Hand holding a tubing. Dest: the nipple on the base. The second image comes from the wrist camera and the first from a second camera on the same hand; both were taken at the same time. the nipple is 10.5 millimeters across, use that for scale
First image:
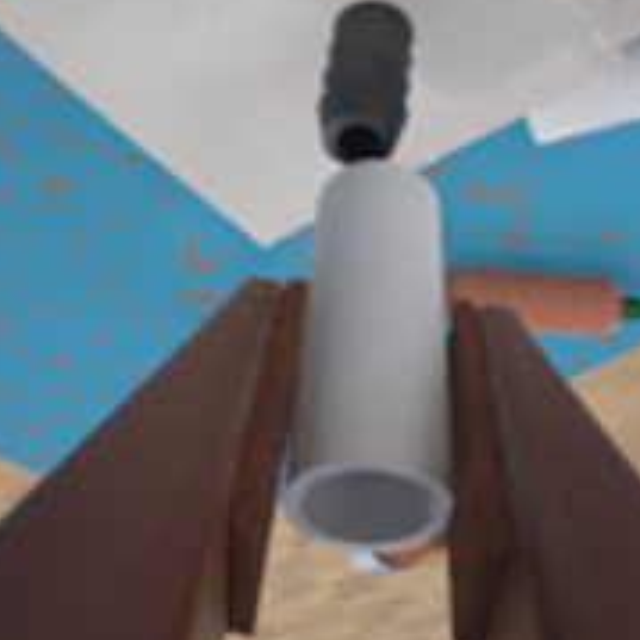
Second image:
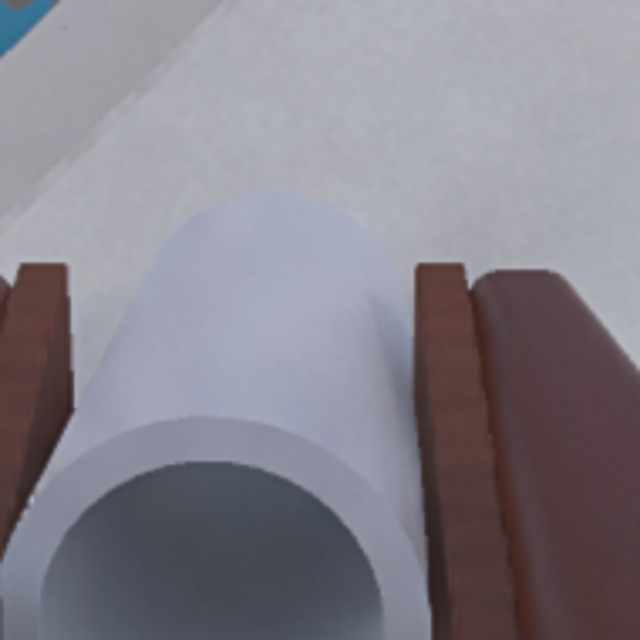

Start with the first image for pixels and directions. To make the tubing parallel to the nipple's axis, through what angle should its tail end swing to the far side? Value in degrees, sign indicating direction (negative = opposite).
+10
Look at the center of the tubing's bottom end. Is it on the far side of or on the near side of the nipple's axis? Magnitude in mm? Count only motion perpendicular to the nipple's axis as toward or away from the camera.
7.2 mm to the far side
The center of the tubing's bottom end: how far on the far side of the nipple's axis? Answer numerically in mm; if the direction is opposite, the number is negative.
+7.2
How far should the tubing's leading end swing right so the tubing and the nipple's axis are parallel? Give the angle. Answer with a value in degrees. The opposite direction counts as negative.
+2
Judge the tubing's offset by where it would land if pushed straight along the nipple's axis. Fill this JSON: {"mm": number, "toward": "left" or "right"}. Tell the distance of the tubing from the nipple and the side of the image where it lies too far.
{"mm": 2.9, "toward": "right"}
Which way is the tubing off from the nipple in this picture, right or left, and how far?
Right, 2.9 mm
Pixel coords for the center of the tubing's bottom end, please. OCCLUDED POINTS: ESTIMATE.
[377, 210]
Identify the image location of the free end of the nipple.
[358, 142]
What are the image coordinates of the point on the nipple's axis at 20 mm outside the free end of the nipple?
[340, 287]
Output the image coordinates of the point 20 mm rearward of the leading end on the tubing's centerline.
[373, 336]
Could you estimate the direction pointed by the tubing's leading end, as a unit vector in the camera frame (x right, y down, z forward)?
[0.00, -0.60, 0.80]
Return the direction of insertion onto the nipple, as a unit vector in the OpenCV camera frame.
[0.06, -0.72, 0.69]
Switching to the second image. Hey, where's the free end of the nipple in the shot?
[332, 466]
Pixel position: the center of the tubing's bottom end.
[272, 326]
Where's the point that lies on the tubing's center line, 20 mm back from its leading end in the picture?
[248, 445]
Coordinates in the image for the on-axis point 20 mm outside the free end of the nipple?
[338, 527]
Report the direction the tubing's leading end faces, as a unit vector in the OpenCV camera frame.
[0.03, -0.11, 0.99]
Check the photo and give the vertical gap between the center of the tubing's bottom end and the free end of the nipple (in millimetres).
2.9
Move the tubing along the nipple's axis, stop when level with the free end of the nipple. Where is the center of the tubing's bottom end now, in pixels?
[273, 323]
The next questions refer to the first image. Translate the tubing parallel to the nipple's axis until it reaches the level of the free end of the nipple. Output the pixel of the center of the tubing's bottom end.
[379, 191]
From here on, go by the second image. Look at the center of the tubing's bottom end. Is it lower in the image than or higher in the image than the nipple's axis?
Higher
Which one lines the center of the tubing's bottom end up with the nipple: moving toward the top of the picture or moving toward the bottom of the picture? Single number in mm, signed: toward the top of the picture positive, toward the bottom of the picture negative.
-7.2
